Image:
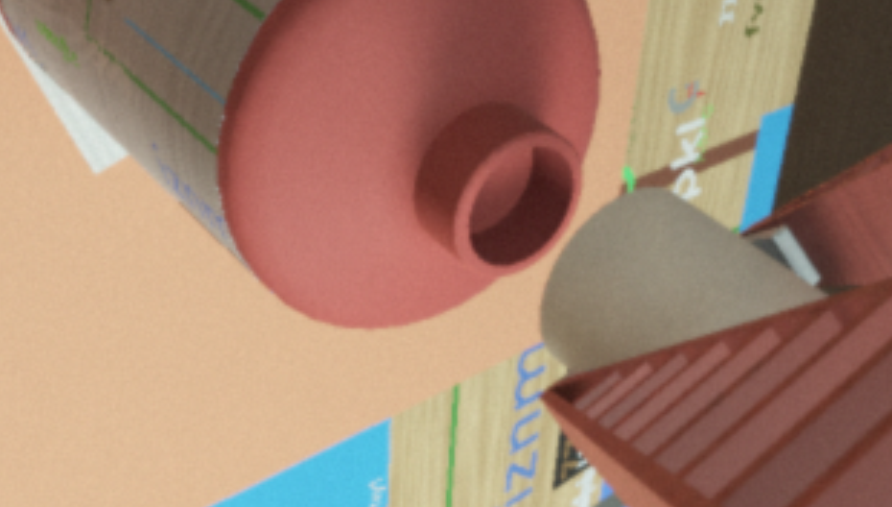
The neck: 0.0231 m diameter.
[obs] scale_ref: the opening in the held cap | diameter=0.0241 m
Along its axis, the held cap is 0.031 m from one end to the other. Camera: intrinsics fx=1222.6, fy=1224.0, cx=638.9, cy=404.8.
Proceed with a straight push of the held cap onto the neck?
Yes. It's lined up and straight, so push it straight on.

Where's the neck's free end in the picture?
[522, 208]

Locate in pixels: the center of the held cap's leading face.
[617, 278]

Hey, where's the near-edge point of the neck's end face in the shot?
[478, 175]

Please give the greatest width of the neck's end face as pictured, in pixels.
155 px

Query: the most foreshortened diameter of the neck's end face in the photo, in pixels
103 px

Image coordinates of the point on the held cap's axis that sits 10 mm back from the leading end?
[667, 315]

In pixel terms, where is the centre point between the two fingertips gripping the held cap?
[664, 333]

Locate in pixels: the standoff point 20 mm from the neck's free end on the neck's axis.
[614, 276]

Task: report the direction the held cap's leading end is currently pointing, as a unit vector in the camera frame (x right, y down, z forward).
[-0.67, -0.54, 0.51]

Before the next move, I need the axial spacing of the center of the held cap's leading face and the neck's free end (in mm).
20.4 mm

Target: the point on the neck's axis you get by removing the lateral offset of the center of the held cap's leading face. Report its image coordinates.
[616, 277]

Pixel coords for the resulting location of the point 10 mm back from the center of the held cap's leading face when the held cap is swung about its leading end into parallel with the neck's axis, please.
[667, 315]

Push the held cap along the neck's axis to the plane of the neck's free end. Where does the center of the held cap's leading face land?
[523, 208]

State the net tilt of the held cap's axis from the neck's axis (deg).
0°
